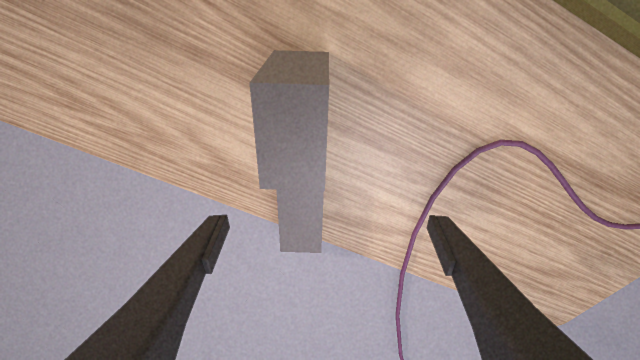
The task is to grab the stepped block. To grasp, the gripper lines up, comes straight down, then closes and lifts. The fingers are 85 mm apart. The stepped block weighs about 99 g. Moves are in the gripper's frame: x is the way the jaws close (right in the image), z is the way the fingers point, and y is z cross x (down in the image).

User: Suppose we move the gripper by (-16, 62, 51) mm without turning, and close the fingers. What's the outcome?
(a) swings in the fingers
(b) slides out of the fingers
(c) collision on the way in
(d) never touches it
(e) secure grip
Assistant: e

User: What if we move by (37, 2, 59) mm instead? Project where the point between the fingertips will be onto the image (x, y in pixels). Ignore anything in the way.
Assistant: (390, 157)

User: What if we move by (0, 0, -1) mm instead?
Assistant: (327, 221)

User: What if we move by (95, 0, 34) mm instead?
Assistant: (511, 177)
